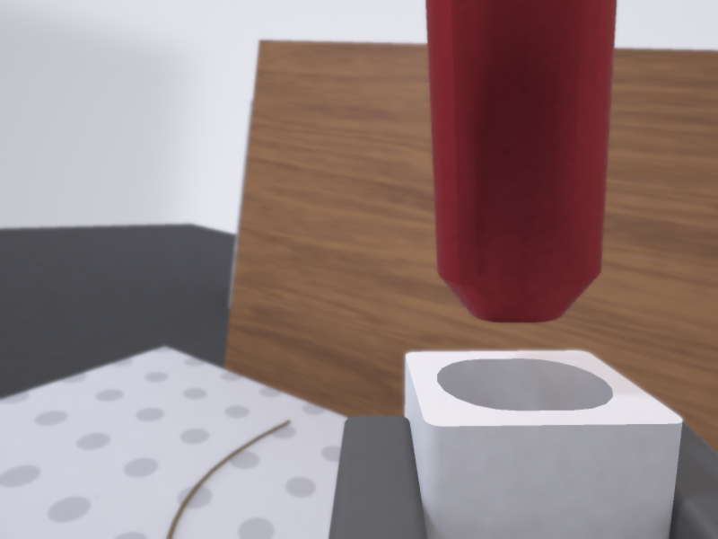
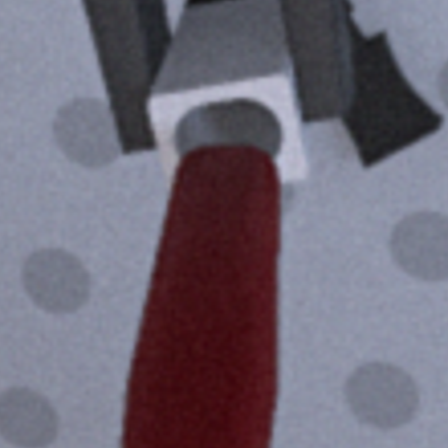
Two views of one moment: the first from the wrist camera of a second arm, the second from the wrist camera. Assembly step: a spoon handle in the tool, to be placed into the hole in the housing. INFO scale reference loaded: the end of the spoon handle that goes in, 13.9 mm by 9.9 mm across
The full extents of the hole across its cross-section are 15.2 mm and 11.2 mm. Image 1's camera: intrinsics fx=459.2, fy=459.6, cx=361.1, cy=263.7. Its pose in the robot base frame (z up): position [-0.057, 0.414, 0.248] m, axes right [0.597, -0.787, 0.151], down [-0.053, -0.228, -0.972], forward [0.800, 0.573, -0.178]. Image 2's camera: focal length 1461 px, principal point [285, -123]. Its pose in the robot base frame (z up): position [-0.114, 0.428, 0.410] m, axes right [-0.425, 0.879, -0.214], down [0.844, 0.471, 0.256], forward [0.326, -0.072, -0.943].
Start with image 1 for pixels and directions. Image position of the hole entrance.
[521, 381]

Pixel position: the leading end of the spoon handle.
[514, 309]

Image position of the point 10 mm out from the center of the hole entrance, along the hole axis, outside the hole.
[526, 272]

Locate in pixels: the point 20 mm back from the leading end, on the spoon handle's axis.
[516, 79]

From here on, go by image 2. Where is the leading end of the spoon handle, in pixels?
[228, 170]

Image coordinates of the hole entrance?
[228, 138]

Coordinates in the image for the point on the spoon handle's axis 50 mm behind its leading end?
[208, 334]

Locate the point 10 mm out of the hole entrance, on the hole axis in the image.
[220, 170]

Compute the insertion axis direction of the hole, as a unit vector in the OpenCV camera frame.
[0.06, -0.25, 0.97]

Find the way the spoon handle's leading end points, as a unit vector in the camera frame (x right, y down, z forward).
[0.00, -0.13, 0.99]

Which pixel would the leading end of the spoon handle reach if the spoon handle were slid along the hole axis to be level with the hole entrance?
[232, 151]

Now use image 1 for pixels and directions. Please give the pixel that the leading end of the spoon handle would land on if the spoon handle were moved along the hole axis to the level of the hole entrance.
[511, 372]

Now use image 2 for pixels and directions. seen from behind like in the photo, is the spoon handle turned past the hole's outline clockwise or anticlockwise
clockwise

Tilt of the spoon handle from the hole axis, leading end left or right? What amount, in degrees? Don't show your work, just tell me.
Left, 2°

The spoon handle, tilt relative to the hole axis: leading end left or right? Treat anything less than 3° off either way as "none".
none

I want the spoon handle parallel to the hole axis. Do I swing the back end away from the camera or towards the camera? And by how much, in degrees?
Away, 8°

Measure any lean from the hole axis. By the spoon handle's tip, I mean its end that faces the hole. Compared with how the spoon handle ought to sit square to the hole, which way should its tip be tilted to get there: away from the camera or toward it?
Toward it

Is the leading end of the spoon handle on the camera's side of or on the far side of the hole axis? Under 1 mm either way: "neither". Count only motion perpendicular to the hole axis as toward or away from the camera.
Far side

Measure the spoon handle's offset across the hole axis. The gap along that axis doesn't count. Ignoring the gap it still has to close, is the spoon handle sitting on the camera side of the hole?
No
